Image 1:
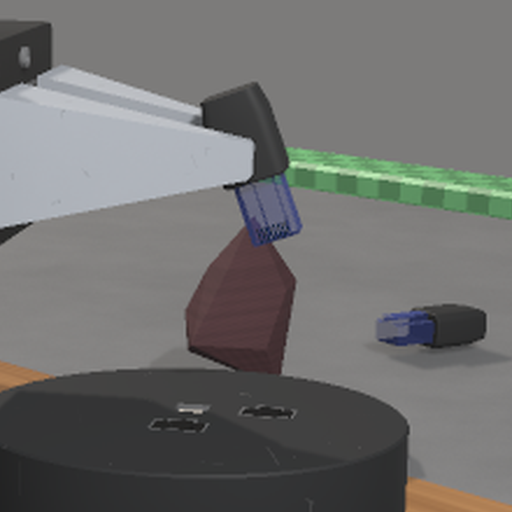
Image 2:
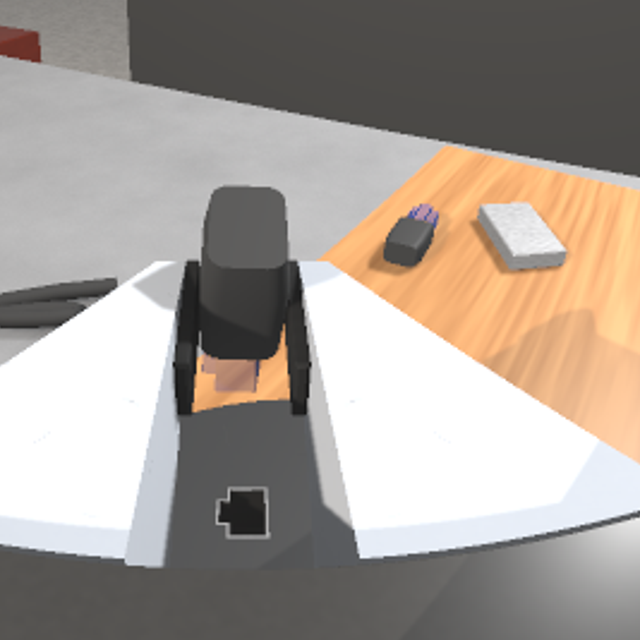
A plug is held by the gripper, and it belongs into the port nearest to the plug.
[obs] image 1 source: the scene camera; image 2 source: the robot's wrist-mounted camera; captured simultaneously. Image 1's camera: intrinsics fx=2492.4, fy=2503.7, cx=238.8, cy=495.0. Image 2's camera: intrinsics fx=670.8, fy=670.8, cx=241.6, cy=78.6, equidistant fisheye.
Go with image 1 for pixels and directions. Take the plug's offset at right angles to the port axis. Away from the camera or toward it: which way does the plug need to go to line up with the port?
toward
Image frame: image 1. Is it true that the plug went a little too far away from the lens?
Yes
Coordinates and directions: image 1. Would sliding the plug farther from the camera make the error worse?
Yes
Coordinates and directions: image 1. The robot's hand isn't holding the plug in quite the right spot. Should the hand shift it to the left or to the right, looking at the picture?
It should shift it to the left.
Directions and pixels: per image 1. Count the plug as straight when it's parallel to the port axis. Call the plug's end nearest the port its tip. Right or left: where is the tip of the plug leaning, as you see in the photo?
right
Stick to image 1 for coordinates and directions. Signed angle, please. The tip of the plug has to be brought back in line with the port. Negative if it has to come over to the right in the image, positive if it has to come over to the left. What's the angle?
20°
